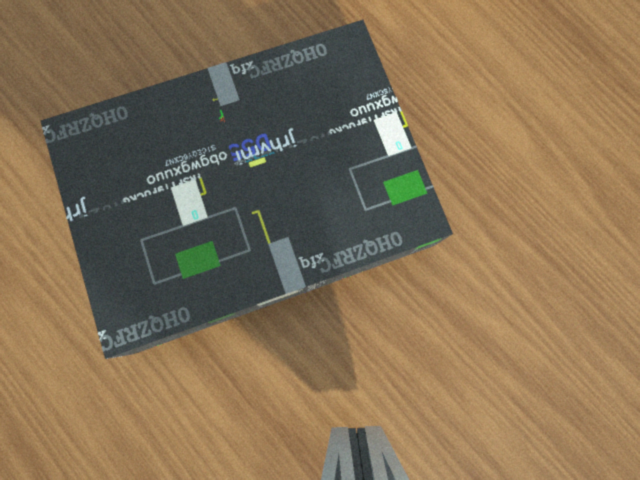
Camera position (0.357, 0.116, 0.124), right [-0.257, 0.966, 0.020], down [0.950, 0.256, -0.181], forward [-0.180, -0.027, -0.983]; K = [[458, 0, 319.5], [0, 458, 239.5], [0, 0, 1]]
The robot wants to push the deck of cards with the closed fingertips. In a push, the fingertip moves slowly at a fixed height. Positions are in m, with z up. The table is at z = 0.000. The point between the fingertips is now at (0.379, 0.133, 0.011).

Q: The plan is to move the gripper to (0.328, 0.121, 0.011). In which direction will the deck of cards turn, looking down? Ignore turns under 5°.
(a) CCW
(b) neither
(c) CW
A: a

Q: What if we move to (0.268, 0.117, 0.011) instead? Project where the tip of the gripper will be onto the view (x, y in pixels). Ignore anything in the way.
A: (395, 10)

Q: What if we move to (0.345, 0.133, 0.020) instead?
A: (396, 293)

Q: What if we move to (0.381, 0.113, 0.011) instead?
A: (271, 421)
